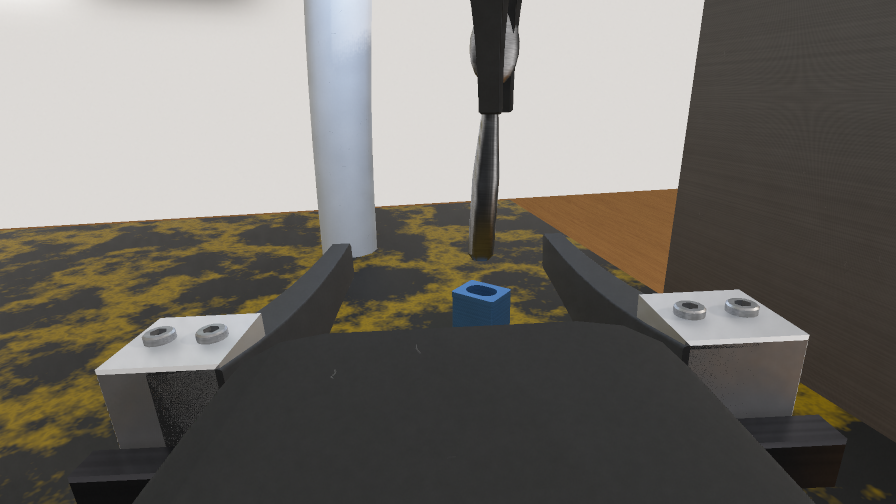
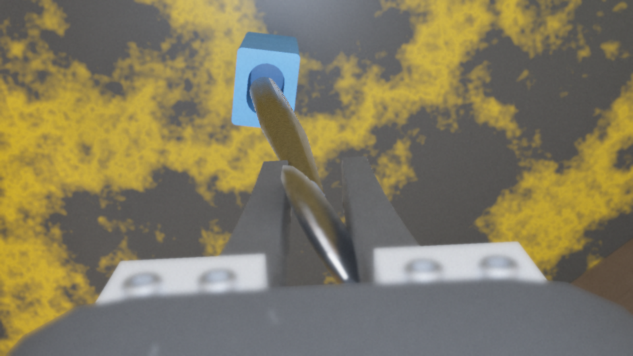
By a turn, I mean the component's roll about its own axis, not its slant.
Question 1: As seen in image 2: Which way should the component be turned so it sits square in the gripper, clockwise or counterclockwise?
Clockwise
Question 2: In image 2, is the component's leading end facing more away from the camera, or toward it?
Away
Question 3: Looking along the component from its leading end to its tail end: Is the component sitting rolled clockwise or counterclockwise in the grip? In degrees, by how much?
Clockwise, 32°
